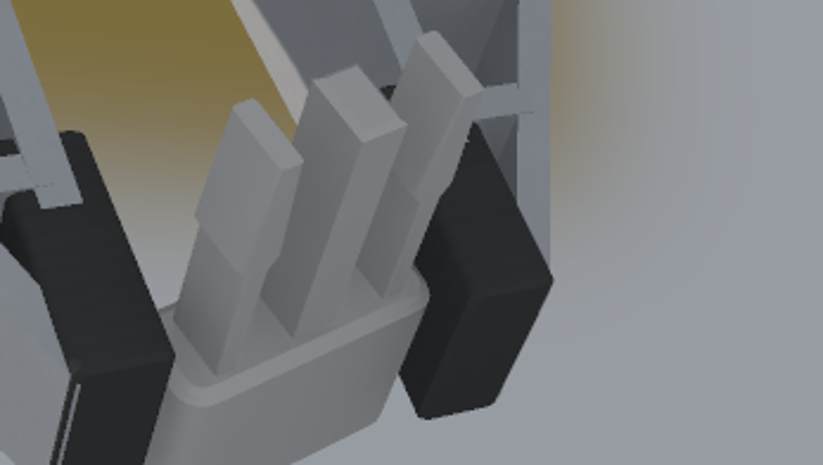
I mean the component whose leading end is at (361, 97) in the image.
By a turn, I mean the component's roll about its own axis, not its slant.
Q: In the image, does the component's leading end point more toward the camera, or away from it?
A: toward
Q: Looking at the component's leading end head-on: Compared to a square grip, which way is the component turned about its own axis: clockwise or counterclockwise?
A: counterclockwise
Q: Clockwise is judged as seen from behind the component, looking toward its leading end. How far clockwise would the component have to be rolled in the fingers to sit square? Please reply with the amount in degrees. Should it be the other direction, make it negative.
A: -14
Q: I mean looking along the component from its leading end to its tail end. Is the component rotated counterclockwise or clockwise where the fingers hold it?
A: counterclockwise
